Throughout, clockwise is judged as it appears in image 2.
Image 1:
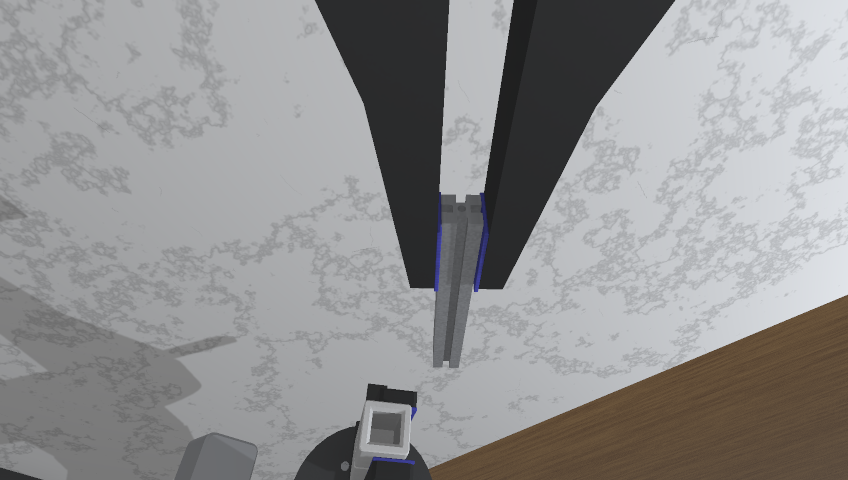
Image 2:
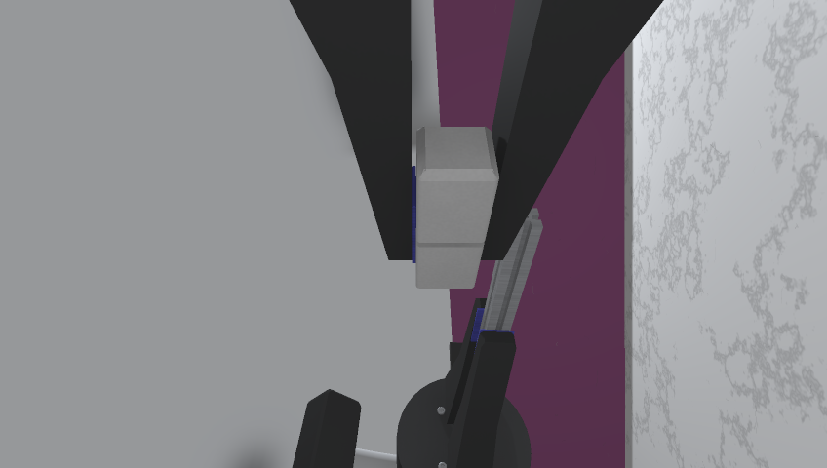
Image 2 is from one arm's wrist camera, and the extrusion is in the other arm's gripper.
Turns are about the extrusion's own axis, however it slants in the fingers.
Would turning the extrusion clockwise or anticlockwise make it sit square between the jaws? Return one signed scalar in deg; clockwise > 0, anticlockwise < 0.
0

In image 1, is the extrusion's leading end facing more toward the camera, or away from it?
Away
